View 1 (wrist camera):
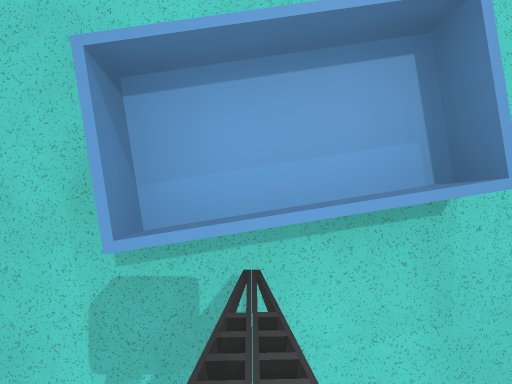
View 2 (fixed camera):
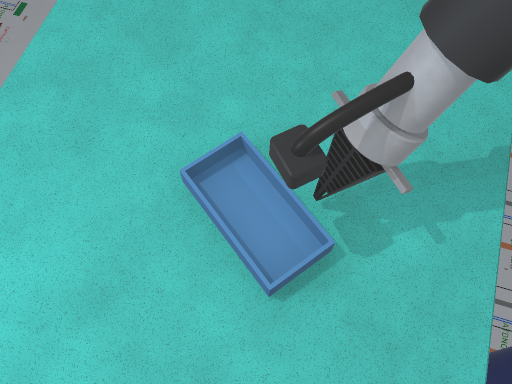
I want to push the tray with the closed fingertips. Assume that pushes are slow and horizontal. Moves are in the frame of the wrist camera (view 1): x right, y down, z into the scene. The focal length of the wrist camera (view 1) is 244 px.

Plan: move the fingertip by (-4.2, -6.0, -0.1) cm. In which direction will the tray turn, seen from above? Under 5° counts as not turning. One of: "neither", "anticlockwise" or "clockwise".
clockwise

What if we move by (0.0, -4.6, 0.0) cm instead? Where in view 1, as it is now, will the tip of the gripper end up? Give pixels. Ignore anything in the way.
(251, 155)
